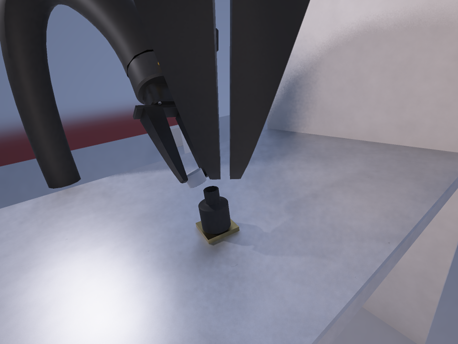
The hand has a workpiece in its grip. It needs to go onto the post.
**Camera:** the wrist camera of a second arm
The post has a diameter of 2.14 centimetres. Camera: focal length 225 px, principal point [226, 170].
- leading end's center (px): [197, 183]
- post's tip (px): [210, 189]
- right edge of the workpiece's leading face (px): [206, 179]
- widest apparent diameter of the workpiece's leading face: 20 px
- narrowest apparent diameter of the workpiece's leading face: 5 px
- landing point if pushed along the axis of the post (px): [199, 189]
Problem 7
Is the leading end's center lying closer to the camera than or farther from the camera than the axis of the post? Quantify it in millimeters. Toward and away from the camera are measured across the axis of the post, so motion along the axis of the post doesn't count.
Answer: Hard to tell from this view: somewhere between 4.0 mm closer and 10.0 mm farther. I'd look again from closer, or from another side.
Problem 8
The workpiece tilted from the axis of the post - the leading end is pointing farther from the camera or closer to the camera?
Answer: closer
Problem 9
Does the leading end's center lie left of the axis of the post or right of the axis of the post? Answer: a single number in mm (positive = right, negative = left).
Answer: -16.3
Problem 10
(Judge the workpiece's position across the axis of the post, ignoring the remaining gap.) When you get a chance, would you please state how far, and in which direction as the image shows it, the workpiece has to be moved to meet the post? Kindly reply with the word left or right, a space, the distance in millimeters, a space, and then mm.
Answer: right 16.3 mm
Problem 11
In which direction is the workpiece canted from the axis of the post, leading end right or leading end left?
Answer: right
